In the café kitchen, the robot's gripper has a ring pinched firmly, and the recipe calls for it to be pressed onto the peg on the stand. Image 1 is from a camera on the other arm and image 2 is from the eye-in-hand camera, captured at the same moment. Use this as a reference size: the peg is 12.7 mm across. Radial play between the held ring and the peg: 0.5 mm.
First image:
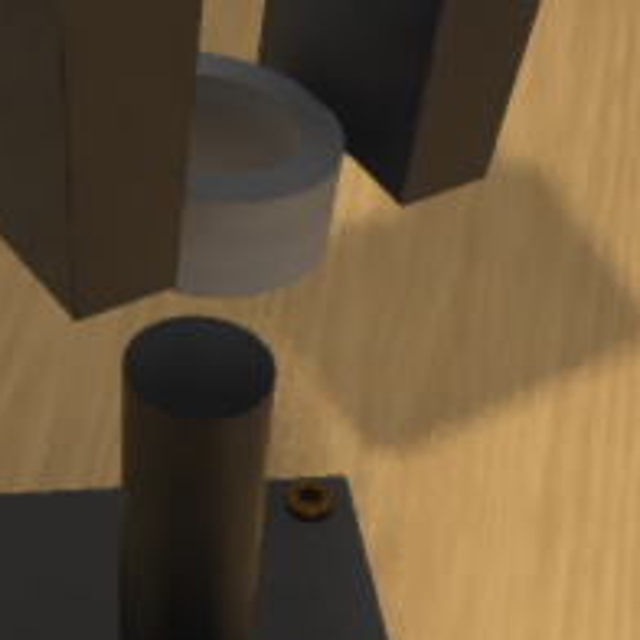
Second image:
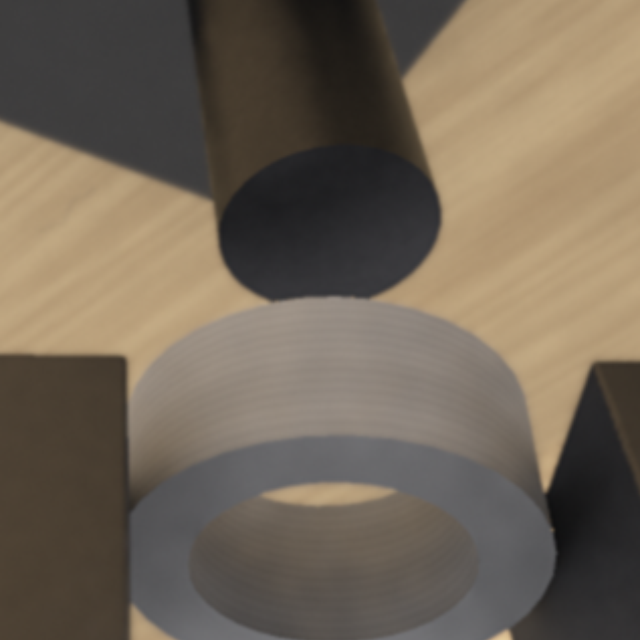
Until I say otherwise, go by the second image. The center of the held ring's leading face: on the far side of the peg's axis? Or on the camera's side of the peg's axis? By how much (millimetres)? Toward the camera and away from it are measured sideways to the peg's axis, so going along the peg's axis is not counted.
3 mm to the far side
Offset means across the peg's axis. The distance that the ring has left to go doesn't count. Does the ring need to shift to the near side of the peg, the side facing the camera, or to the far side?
near
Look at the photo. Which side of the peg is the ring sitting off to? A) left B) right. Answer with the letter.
A
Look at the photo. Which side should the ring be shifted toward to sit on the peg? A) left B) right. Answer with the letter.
B
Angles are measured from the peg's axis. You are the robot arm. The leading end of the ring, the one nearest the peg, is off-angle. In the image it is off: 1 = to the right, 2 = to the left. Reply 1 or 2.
1
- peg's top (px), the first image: (199, 366)
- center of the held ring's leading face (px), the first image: (196, 221)
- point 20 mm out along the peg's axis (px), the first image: (211, 150)
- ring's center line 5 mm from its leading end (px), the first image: (204, 162)
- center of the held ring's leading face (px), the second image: (324, 428)
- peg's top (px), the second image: (329, 231)
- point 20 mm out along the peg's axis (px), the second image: (397, 535)
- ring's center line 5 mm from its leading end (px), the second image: (328, 511)
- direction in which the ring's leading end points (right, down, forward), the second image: [0.04, -0.67, 0.74]
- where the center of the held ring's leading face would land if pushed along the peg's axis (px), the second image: (295, 275)
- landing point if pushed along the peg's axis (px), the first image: (191, 335)
